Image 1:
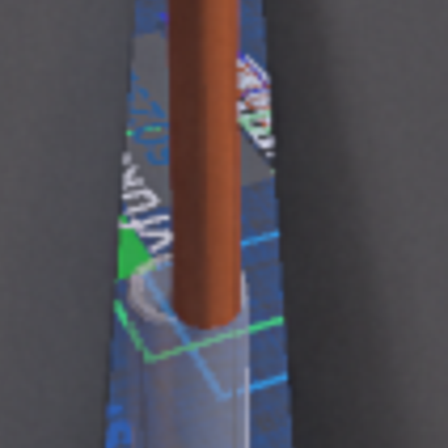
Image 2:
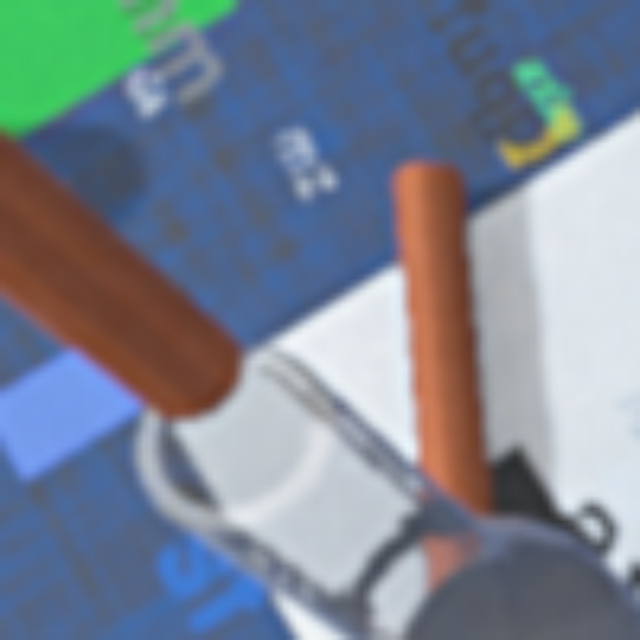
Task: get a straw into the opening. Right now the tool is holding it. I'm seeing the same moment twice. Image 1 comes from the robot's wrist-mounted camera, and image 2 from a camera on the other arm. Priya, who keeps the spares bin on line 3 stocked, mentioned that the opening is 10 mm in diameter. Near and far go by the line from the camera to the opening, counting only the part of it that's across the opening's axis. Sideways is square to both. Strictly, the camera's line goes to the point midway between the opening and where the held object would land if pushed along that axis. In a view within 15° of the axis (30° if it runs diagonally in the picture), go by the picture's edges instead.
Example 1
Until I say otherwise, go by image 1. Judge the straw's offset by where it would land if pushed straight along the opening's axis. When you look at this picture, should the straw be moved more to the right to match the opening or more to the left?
left
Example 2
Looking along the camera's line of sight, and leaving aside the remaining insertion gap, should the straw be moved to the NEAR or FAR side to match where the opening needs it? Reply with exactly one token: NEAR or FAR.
FAR
